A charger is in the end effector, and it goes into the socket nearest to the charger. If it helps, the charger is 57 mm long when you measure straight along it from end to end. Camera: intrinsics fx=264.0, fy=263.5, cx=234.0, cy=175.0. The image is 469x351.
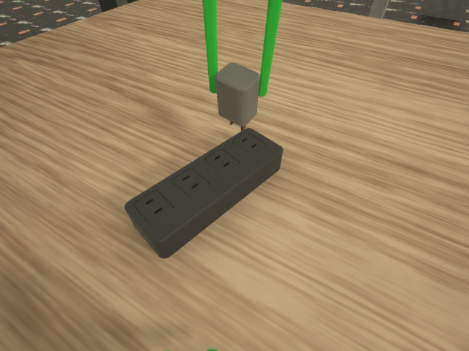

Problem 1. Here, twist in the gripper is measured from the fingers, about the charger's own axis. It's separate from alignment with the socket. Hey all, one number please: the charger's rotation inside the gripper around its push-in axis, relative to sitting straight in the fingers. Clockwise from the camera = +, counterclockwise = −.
30.7°

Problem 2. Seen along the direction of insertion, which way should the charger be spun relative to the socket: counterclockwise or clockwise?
It should be spun clockwise.

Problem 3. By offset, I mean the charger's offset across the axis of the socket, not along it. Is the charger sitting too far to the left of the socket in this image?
Yes

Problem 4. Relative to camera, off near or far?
Near

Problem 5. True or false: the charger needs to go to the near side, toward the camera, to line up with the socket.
False

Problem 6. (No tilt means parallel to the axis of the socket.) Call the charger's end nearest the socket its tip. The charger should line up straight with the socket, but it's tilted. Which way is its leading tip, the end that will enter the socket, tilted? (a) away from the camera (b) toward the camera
a

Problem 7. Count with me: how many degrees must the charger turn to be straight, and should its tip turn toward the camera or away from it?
10.6 degrees, toward the camera.
